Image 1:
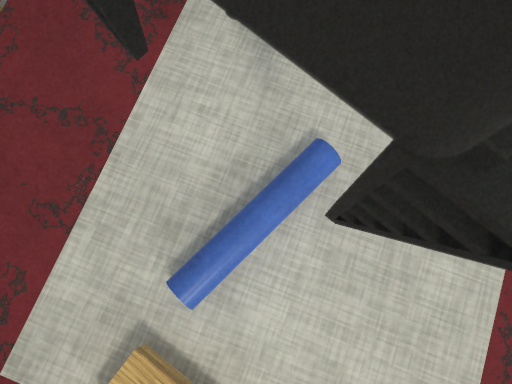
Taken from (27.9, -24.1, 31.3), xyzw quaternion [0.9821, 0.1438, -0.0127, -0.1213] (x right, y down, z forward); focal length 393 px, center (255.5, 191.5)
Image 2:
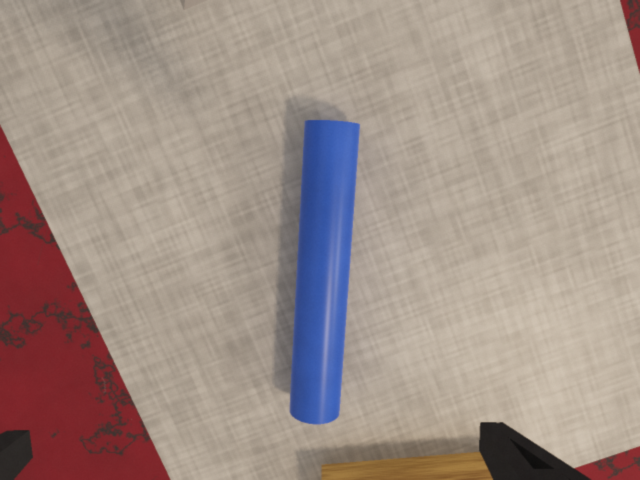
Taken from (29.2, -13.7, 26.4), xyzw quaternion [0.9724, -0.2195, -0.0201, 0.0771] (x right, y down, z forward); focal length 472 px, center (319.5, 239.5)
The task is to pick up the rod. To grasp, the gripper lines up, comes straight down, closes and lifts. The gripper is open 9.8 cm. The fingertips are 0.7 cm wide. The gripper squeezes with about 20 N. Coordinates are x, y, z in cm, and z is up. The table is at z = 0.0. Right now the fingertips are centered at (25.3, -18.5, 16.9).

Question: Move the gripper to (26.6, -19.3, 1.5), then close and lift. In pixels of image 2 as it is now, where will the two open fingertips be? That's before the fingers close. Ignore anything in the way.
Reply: (232, 281) and (412, 278)

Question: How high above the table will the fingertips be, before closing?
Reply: 1.5 cm

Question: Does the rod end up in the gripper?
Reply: Yes
